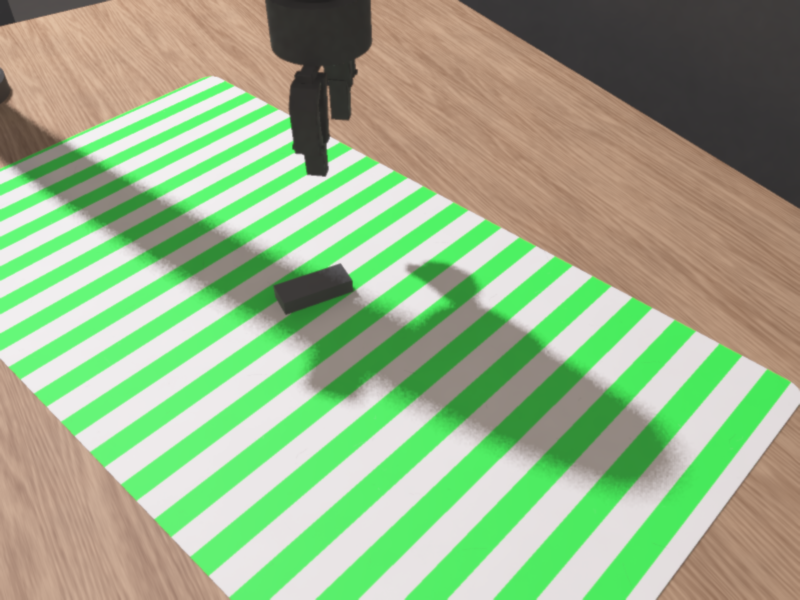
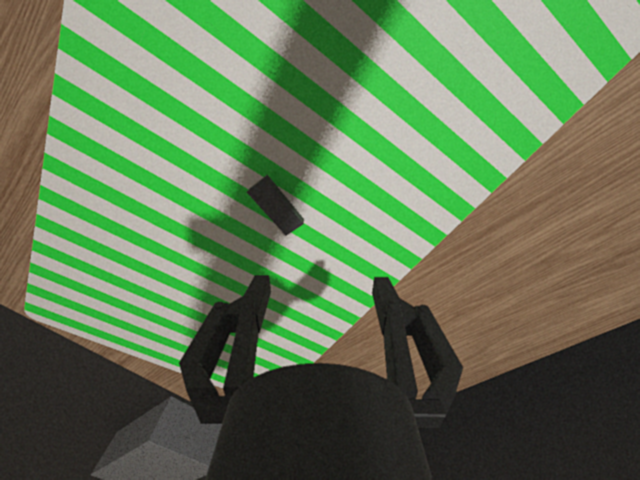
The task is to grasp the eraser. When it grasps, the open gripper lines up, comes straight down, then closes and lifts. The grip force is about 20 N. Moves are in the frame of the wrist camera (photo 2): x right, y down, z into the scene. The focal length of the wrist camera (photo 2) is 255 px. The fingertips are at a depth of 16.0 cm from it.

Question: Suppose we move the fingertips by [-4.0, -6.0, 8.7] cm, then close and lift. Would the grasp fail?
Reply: No.

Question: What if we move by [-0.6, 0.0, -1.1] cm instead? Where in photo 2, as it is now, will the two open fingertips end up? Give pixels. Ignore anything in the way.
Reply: [256, 287] and [366, 288]

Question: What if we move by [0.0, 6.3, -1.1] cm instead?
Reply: [266, 394] and [376, 396]

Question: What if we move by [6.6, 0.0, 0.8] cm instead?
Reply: [372, 282] and [469, 283]

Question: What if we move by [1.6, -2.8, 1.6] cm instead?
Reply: [297, 239] and [390, 240]
